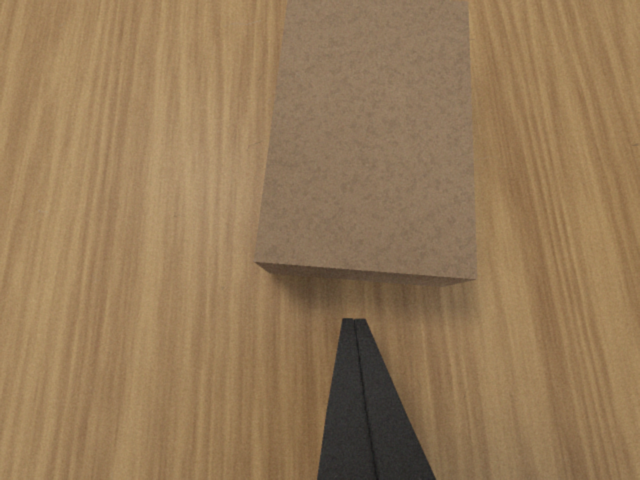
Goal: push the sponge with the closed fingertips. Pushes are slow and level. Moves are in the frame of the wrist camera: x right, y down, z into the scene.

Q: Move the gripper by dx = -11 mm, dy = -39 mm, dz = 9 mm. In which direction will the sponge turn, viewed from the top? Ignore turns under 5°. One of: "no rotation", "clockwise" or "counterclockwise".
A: clockwise

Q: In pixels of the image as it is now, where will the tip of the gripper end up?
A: (319, 217)
